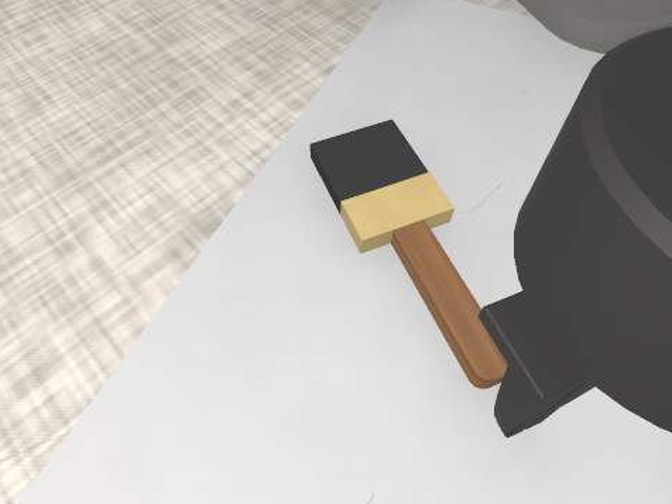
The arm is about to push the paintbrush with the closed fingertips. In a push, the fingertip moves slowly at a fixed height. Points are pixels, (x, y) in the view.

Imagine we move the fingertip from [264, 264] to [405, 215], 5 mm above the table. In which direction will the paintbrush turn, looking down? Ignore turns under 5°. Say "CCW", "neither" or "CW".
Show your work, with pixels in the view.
In the view, it goes mostly right.
The center of mass is at [399, 217].
The push's line passes through the center of mass.
Pushing right, through the center of mass, slides it with almost no turn.
Answer: neither
